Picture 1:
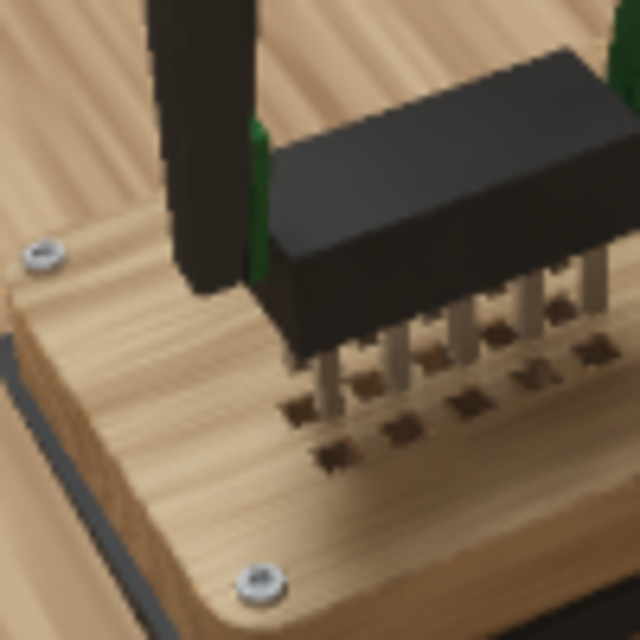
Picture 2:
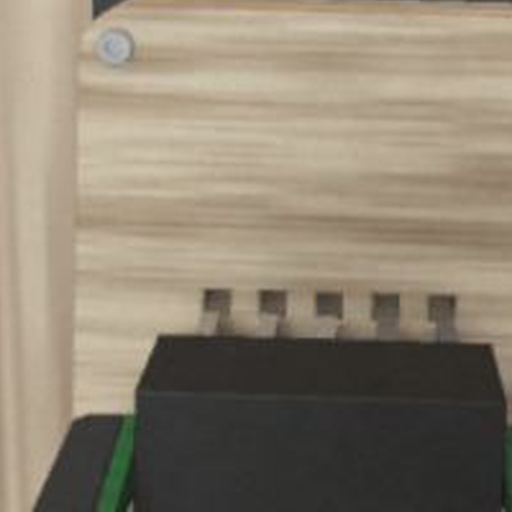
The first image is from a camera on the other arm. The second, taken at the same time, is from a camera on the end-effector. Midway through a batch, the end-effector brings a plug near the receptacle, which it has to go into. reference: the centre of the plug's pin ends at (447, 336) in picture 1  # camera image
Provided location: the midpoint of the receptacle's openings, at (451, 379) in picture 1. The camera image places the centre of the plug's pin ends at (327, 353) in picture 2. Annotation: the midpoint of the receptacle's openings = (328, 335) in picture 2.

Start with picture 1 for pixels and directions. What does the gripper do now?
It's lined up and straight, so push it straight in.
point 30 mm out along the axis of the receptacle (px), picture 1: (440, 166)
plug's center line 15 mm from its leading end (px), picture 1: (441, 231)
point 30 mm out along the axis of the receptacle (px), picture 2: (319, 464)
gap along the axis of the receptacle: 6 mm
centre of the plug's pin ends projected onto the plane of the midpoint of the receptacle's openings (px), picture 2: (328, 332)
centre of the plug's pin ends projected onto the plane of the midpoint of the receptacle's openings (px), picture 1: (449, 377)
